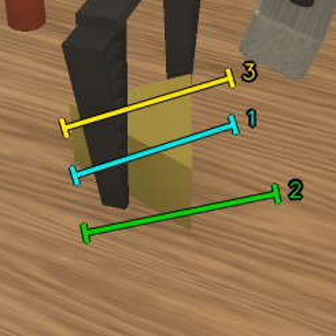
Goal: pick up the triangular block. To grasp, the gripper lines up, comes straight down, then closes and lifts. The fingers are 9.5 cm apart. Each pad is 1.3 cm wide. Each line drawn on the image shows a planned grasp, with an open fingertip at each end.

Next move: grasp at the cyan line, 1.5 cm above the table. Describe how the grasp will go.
It's held firmly, and lifts cleanly.
